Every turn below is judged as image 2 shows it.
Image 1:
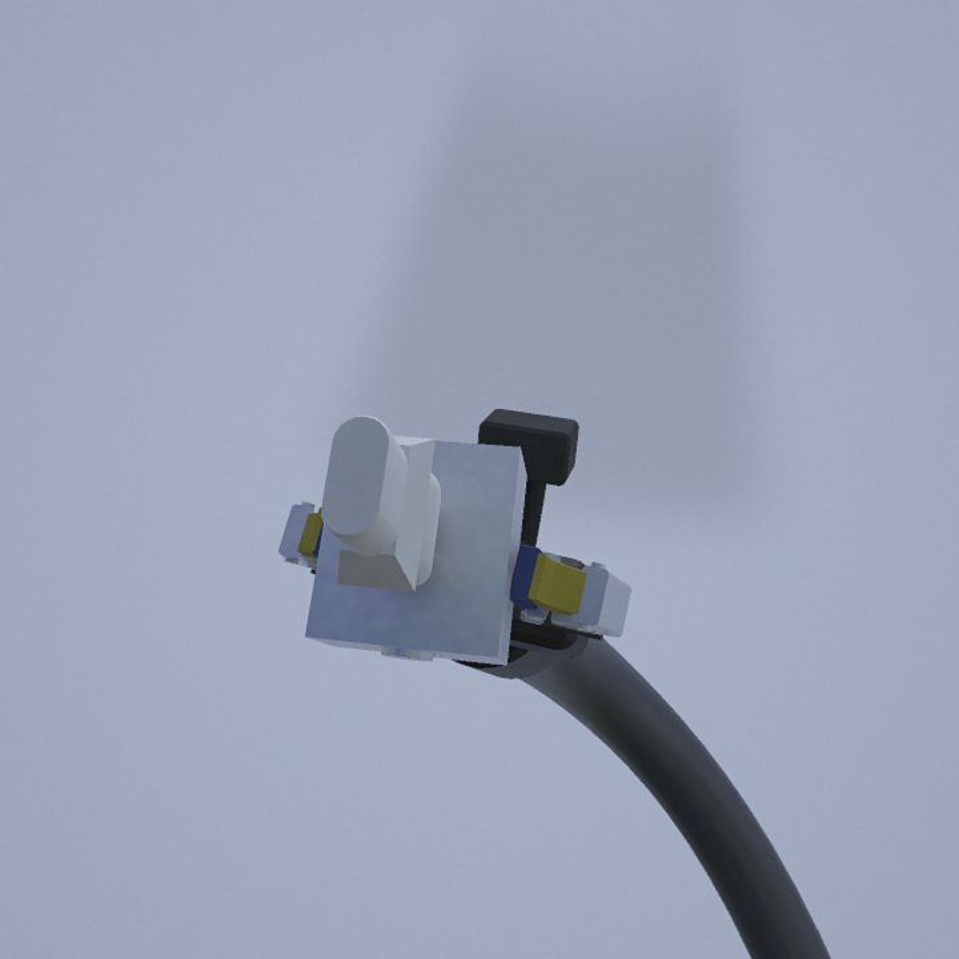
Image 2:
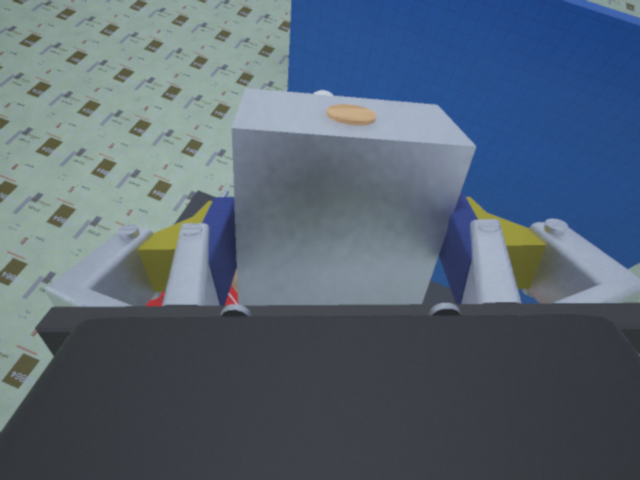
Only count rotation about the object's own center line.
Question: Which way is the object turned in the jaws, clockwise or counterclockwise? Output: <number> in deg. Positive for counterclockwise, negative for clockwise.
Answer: -7.6

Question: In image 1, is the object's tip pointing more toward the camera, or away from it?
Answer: Toward
